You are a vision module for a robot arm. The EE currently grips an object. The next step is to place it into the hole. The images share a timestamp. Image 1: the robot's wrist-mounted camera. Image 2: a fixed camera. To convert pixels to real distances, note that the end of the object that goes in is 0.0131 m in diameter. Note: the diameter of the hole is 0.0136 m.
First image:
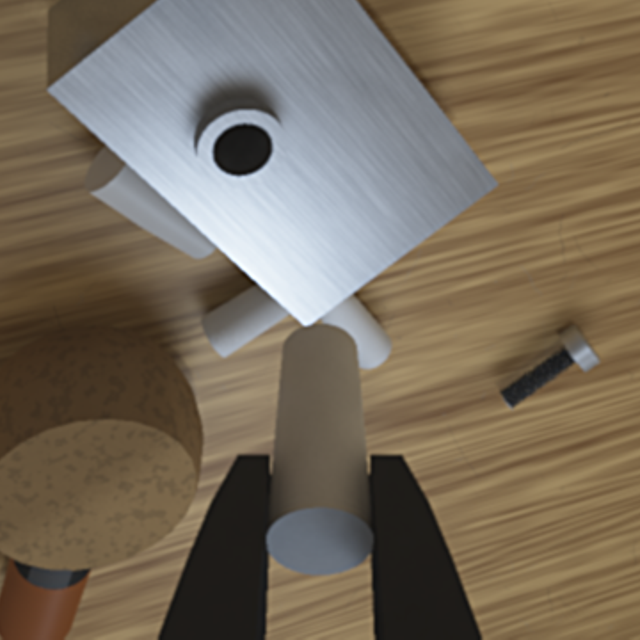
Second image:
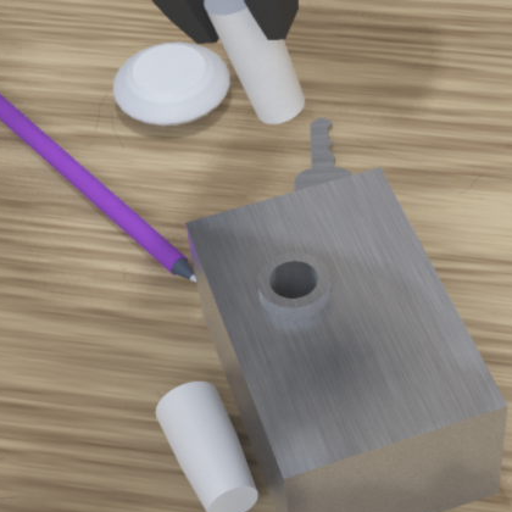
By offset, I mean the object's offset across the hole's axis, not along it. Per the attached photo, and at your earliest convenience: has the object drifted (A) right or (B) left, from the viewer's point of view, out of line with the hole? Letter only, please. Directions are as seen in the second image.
A
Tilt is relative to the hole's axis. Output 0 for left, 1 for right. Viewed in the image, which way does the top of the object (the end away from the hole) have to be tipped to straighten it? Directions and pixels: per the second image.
1
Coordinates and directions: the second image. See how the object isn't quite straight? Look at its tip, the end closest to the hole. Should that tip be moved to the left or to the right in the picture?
Left
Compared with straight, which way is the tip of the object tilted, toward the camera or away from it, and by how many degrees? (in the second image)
Toward the camera, 4°
